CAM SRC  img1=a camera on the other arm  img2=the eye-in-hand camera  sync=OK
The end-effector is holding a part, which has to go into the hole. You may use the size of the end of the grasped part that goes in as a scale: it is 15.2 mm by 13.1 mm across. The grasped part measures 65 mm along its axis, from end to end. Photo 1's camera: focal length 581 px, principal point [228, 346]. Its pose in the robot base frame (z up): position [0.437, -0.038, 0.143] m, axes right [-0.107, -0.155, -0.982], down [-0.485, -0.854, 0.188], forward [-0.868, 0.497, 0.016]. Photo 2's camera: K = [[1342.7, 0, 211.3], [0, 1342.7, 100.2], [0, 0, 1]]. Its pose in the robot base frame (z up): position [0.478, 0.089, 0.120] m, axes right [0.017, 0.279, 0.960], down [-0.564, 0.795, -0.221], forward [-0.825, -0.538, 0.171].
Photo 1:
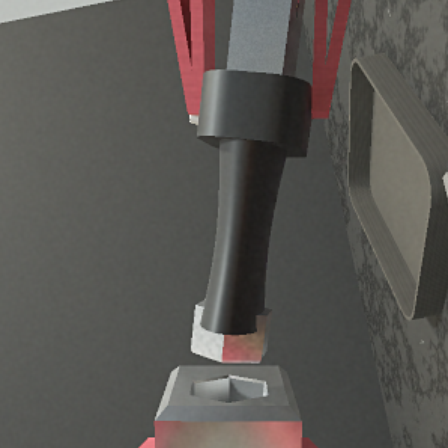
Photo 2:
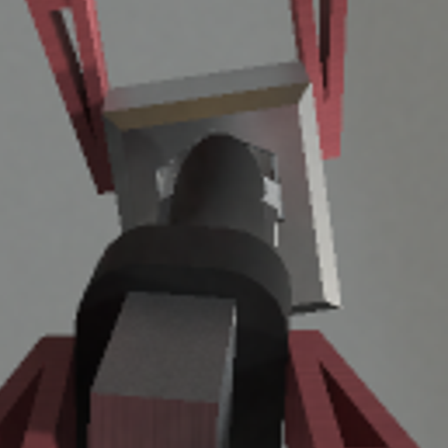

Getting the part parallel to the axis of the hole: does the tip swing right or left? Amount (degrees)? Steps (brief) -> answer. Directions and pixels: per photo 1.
Tip at [229, 353]
50 mm back along its center line: [264, 66]
If it were straight, that would be at [229, 63]
The difference has a component of 35.0 px right
At about 5.96 px/mm, that's 35.0 / 5.96 = 5.9 mm
Its back end leans asin(5.9 / 50) = 7° that way, so its tip points left
Answer: 7° right

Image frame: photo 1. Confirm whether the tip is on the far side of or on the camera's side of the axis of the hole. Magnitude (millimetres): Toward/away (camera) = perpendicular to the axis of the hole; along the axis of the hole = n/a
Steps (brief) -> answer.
Photo 1: tip at [229, 353], hole at [229, 387]
Photo 2: tip at [222, 211], hole at [220, 195]
Let g be the gap along the axis, d the offset away from photo 1's camera, and s the offset to the right in photo 1
s ≈ 0.0 mm
In photo 1 it looks 6.5 mm out along the axis: 0.95 g + 0.32 d = 6.5
In photo 2 it looks 1.9 mm out along the axis: 0.28 g + 0.96 d + 0.03 s = 1.9
Solving: g = 6.8 mm, d = 0.0 mm
Answer: 0.0 mm

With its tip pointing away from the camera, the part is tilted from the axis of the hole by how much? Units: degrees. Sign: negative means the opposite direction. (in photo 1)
-1

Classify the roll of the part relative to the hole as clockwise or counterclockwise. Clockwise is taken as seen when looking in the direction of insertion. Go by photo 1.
Clockwise

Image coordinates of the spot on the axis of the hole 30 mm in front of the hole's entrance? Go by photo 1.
[229, 227]

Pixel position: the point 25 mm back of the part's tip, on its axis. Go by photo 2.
[202, 294]

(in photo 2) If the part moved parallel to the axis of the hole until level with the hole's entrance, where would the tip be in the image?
[220, 195]

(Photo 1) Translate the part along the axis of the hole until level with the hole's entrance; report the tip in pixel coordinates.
[229, 388]

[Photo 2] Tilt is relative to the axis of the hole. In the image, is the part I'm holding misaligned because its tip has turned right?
Yes
